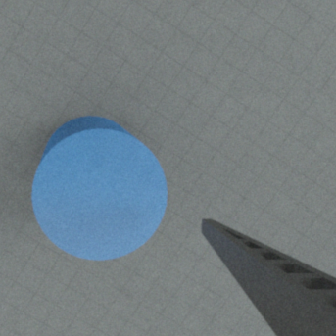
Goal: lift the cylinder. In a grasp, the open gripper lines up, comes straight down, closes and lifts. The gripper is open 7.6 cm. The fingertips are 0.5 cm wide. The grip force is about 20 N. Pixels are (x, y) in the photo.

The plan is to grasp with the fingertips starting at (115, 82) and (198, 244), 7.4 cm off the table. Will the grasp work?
No.
